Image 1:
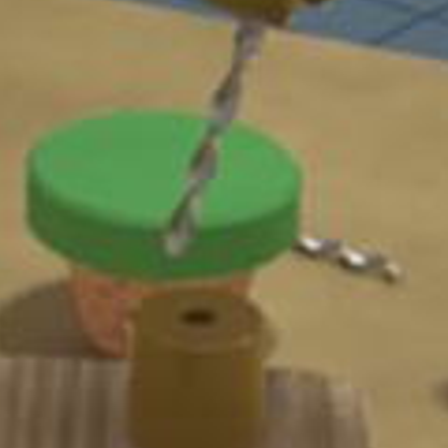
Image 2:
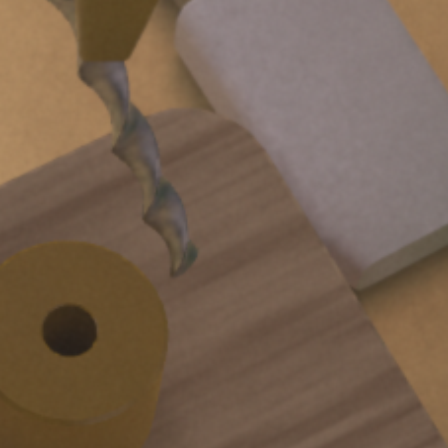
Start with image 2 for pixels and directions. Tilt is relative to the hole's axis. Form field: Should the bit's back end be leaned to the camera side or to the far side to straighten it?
The back end should be leaned 8° to the camera side.

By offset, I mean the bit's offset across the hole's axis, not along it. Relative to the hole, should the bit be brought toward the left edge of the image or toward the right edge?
It should be brought toward the left edge.

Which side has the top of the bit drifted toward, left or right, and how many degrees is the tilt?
Left, 20°

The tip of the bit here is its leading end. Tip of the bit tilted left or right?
Right

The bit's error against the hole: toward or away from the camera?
Away
